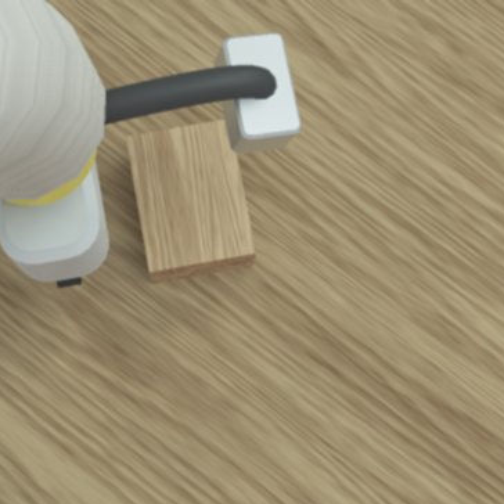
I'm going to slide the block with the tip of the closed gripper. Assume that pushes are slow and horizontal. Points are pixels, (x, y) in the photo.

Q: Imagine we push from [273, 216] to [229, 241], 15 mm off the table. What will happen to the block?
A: It slides, and turns clockwise by about 20° (seen from above).
